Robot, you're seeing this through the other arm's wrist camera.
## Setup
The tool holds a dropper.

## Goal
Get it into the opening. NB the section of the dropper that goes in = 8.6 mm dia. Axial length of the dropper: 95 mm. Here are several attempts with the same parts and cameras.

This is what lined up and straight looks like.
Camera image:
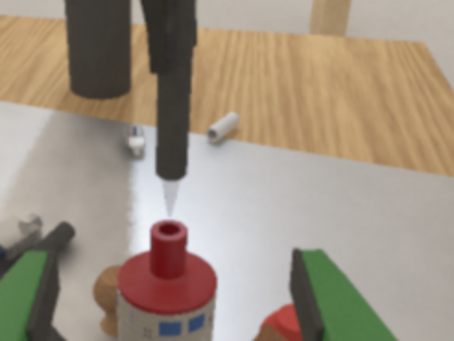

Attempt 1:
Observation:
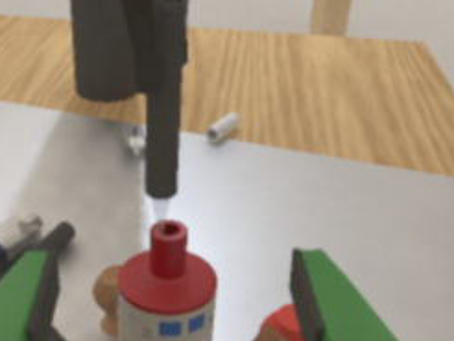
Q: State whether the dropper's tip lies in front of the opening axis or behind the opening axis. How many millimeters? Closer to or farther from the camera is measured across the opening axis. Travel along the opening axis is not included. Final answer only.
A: in front, 7.2 mm
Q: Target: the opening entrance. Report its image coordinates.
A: (169,229)

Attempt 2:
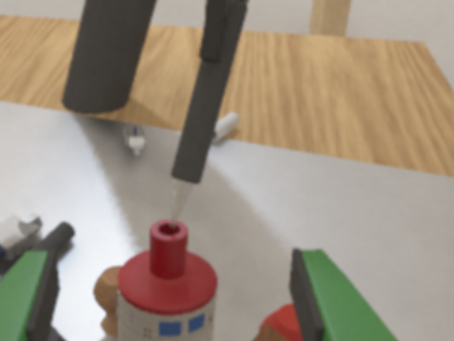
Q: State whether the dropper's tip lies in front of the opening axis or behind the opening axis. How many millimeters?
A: in front, 2.1 mm
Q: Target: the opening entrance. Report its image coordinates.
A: (169,229)

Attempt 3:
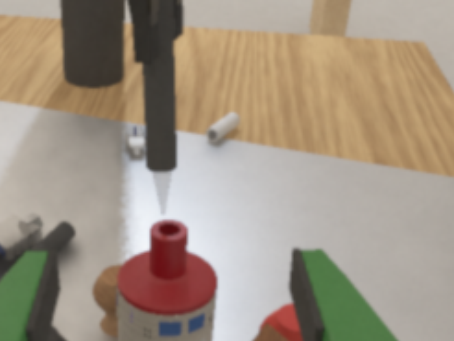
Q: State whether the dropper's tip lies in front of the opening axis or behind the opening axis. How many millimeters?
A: behind, 4.4 mm
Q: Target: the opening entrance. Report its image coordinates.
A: (169,229)

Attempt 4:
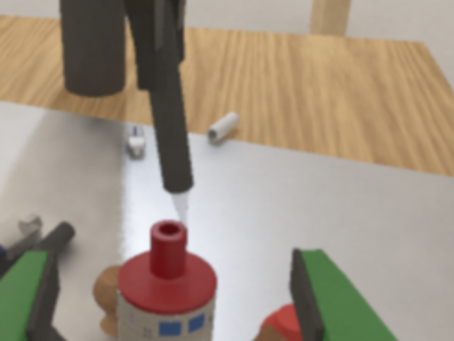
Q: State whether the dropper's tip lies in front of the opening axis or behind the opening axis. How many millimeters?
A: behind, 0.3 mm
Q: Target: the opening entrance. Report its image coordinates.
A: (169,229)

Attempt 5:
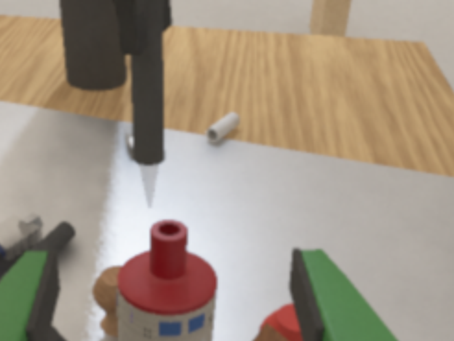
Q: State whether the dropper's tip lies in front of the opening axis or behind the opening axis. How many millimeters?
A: behind, 4.5 mm
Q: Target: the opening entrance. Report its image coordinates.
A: (169,229)

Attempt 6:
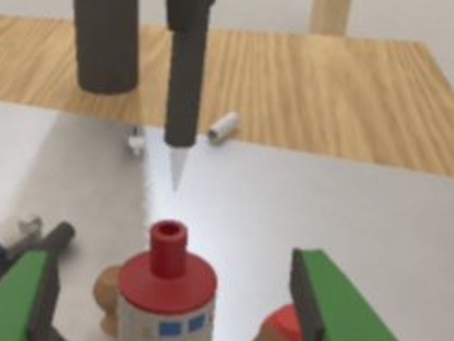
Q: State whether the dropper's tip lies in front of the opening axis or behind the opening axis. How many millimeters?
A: in front, 0.7 mm
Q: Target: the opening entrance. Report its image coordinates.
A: (169,229)

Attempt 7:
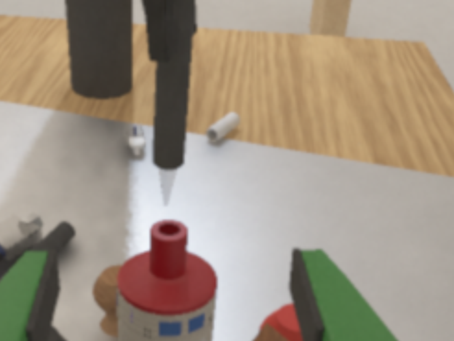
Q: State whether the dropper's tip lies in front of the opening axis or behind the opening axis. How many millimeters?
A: behind, 1.8 mm
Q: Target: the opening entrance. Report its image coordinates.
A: (169,229)
